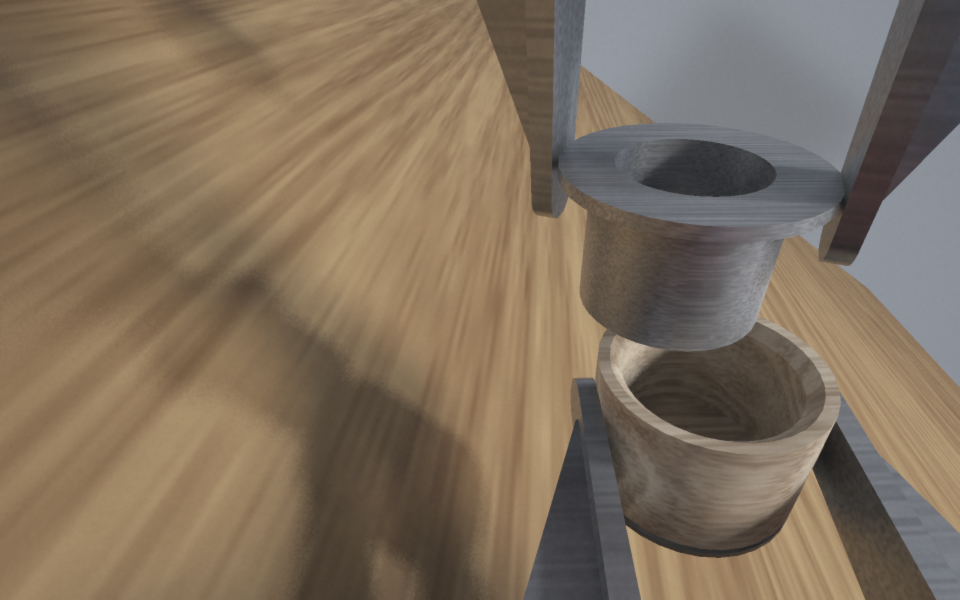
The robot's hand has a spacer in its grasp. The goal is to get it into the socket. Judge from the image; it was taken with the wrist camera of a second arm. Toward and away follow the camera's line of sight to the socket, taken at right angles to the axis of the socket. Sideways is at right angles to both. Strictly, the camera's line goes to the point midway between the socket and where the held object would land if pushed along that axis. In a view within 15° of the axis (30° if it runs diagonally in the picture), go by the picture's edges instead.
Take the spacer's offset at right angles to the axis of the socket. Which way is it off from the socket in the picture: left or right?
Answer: Left
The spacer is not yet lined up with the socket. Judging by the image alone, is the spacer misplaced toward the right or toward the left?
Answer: Toward the left
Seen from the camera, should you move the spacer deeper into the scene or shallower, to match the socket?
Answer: Shallower
